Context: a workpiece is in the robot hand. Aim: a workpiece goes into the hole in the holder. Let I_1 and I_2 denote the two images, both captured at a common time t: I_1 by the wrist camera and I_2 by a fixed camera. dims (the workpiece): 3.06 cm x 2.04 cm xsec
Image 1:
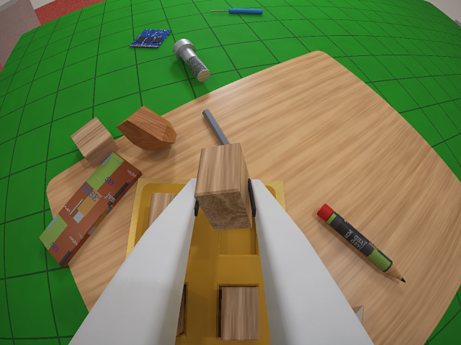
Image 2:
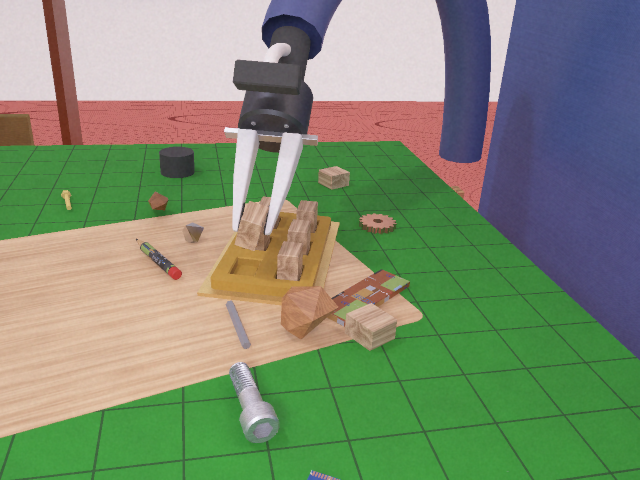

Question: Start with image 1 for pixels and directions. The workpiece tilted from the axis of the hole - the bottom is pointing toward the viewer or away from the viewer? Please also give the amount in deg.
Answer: toward, 11°
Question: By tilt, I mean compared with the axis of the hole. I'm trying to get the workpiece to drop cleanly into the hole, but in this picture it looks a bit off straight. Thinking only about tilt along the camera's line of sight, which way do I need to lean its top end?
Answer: Toward the camera
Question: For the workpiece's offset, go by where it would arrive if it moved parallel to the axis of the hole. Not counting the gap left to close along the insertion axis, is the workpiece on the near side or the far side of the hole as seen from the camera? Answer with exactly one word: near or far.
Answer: far
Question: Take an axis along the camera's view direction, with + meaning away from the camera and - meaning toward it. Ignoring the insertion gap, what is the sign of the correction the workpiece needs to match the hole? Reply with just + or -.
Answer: -
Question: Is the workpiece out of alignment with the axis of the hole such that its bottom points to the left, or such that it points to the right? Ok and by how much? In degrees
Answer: right, 17°
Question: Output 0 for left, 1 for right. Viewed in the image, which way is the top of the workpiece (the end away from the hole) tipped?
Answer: 0
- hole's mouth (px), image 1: (238, 229)
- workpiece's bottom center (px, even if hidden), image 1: (234, 206)
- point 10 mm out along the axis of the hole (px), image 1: (239, 225)
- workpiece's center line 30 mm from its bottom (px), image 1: (220, 172)
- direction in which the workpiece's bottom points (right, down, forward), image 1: [0.24, 0.65, 0.72]
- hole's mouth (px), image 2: (245, 266)
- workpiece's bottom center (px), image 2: (248, 239)
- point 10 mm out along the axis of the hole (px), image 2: (245, 257)
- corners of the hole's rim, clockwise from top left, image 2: (238, 256), (261, 259), (253, 275), (229, 272)
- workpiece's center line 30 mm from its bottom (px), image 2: (254, 216)
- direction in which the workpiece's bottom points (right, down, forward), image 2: [-0.27, 0.73, 0.63]
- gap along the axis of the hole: 32.9 mm
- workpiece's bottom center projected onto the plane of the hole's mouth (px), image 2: (248, 268)
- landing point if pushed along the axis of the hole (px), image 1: (232, 223)
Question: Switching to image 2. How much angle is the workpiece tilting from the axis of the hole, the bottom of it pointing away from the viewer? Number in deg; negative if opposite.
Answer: +16
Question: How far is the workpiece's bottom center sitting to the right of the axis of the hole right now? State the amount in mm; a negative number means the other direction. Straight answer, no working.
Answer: +3.0
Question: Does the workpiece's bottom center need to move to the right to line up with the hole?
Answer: no
